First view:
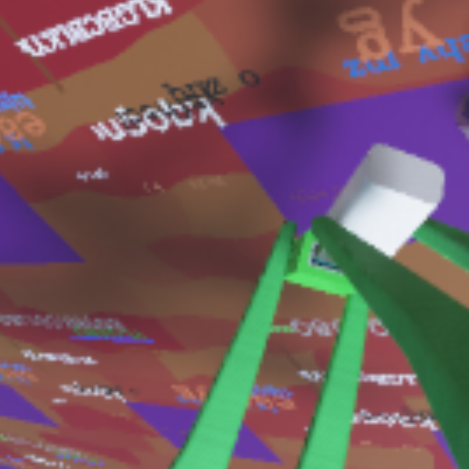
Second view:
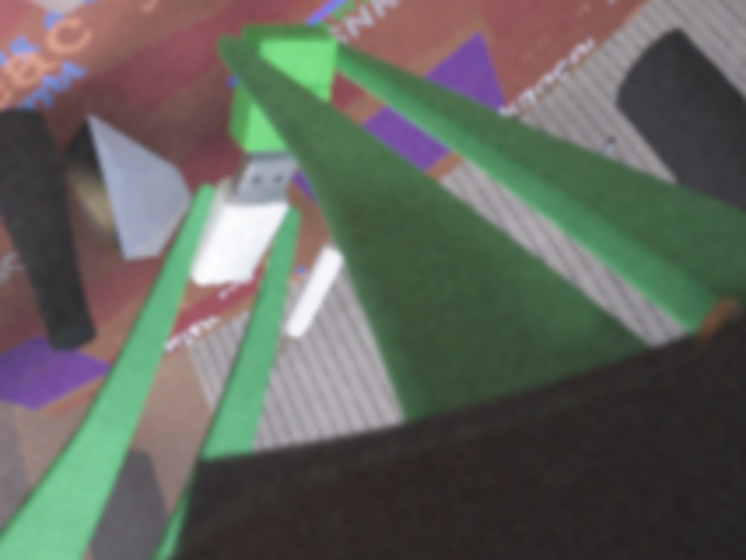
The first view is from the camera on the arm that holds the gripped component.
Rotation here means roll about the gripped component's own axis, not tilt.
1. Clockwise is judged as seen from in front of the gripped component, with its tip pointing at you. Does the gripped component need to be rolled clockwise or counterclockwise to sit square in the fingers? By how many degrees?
24° clockwise
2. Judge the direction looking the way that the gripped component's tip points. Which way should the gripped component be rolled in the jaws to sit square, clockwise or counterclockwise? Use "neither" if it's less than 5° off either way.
counterclockwise
